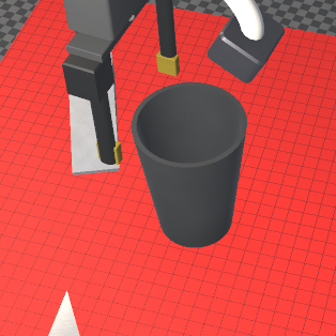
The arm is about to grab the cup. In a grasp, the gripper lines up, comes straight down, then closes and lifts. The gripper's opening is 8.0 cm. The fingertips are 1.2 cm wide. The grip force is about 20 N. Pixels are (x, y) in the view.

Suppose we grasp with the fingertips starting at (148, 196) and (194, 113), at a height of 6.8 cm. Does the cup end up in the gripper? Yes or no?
Yes
